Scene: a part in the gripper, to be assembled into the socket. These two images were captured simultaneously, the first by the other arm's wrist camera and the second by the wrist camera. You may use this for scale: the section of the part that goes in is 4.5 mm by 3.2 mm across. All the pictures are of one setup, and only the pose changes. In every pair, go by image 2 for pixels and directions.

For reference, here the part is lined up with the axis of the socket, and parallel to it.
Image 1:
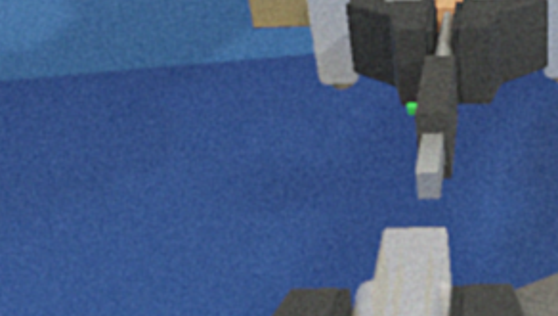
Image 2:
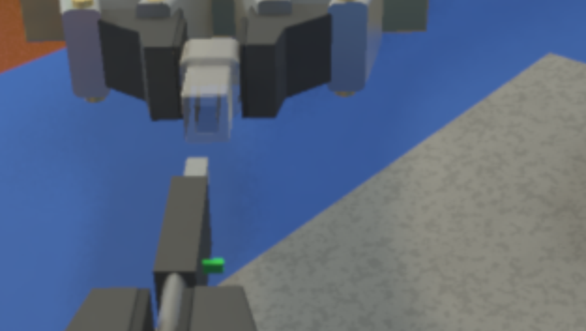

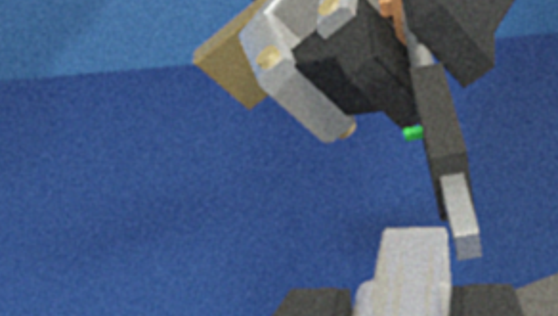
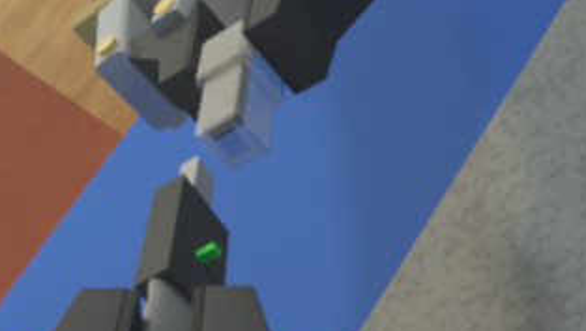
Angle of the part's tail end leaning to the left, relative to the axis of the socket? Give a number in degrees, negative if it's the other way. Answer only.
-1

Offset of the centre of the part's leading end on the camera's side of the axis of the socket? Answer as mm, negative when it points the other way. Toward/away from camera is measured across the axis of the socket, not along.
-4.5

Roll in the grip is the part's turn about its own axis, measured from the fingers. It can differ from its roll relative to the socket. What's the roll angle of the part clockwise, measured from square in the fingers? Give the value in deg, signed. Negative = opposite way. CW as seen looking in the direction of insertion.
-31
